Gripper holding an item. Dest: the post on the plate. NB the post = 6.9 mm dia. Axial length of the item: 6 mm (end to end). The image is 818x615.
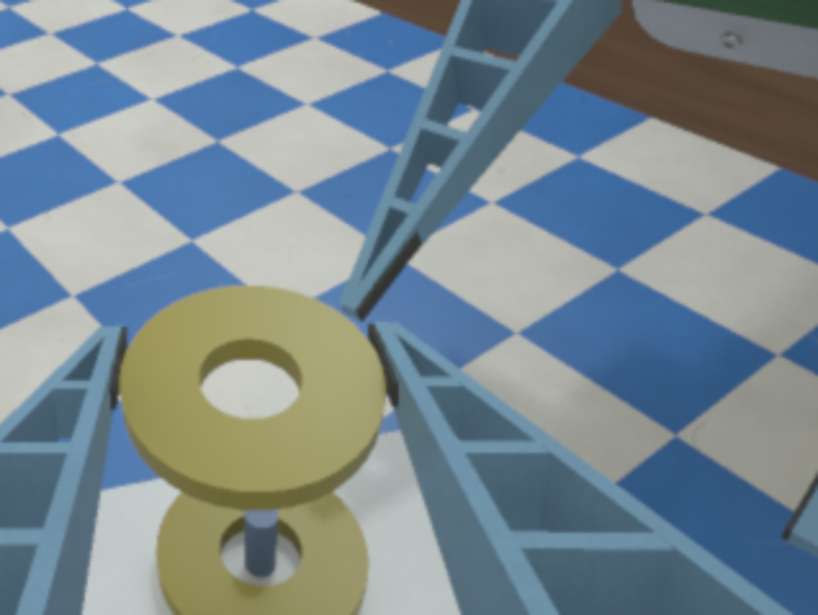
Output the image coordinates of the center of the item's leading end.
(249, 397)
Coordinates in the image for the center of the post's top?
(261, 513)
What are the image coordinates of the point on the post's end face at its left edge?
(244, 512)
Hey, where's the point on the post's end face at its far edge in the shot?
(261, 499)
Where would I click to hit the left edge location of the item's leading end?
(123, 391)
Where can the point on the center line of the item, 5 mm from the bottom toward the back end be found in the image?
(250, 379)
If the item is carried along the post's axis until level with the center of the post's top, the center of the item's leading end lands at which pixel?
(248, 529)
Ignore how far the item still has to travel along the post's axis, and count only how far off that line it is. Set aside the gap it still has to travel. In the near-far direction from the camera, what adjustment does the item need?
Move it farther from the camera.
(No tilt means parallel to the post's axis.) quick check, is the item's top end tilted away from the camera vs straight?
no
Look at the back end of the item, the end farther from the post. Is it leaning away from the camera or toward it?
Toward it
